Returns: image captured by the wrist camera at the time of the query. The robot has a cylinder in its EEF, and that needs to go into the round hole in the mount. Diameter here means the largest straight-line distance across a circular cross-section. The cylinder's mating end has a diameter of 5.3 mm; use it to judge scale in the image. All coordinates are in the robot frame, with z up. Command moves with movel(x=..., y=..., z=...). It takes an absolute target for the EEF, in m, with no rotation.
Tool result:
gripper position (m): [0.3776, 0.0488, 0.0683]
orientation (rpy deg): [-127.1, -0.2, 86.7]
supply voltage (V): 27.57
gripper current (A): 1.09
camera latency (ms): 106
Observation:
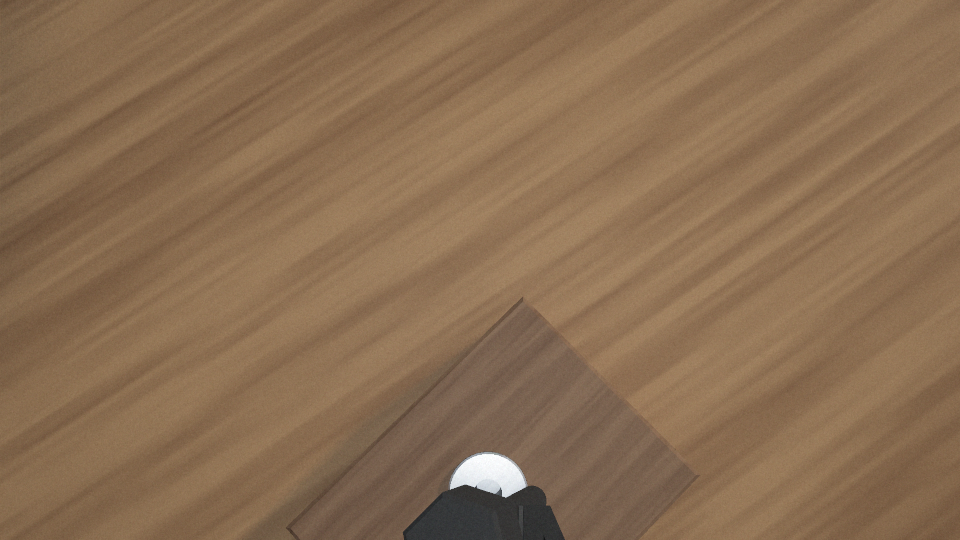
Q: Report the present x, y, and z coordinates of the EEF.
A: [0.3776, 0.0488, 0.0683]
